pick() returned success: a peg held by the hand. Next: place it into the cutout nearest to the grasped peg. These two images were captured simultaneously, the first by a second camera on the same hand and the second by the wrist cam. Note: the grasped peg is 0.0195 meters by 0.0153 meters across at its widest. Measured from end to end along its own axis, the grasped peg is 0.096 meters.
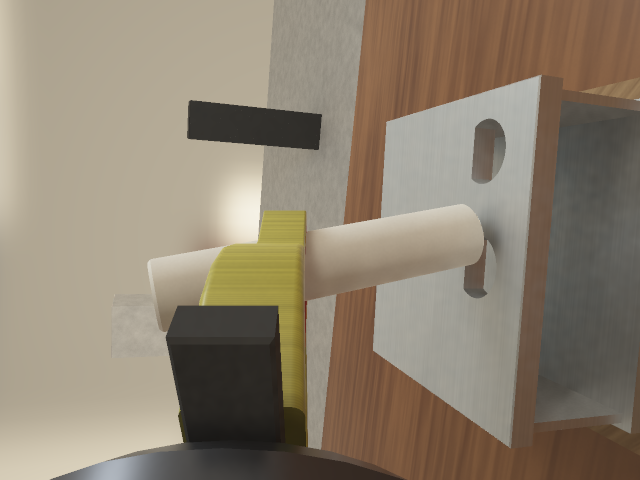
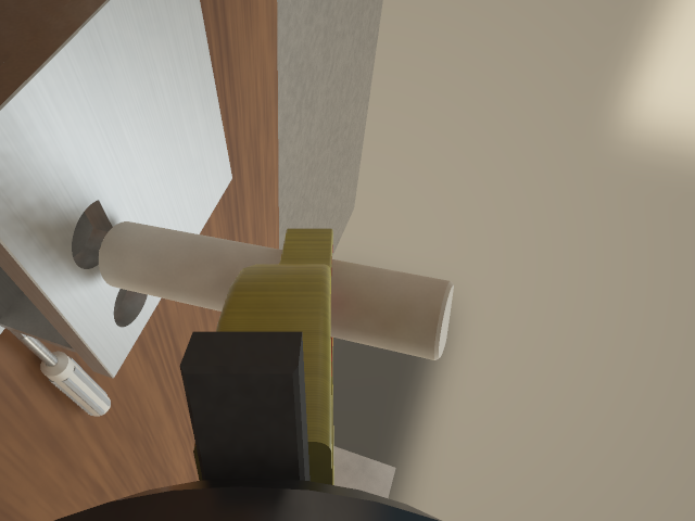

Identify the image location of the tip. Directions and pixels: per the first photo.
[466, 233]

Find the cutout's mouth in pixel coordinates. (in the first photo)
[475, 266]

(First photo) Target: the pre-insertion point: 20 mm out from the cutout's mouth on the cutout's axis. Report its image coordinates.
[420, 265]

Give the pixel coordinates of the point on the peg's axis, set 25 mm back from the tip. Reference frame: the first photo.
[395, 248]

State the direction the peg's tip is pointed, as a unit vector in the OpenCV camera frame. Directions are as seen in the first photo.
[0.94, -0.17, 0.29]

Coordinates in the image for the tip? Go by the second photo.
[120, 253]

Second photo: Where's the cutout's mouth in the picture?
[96, 234]

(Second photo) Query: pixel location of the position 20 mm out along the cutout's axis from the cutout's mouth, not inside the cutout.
[162, 255]

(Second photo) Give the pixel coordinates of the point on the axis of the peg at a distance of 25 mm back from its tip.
[194, 269]

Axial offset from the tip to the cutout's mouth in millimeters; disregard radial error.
3.3 mm

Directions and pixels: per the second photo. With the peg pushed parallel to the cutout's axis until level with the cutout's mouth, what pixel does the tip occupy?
[110, 250]

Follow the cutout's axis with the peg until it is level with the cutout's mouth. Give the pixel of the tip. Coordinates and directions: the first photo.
[475, 234]

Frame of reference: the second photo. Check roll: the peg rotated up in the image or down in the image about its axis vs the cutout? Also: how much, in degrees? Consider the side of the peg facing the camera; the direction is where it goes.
34.6 degrees up

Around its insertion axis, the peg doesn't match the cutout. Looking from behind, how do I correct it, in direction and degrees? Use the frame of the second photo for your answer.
Counter-clockwise by 34.6°

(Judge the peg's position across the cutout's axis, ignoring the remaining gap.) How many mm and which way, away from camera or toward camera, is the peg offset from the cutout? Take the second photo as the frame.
9.7 mm away from the camera.

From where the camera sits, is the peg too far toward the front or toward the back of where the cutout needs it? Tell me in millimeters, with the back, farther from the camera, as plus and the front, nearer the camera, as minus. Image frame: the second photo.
+9.7 mm

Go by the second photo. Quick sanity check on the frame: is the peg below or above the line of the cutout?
Below

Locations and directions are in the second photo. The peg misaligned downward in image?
Yes

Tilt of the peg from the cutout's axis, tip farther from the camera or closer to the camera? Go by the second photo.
Farther

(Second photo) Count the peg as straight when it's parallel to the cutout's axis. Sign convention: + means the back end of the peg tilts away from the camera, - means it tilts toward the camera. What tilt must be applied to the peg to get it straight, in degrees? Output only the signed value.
+10.3

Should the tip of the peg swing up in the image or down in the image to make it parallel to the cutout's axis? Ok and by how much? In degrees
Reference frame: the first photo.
11.4 degrees down

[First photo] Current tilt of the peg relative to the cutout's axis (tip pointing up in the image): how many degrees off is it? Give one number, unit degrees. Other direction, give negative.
11.4
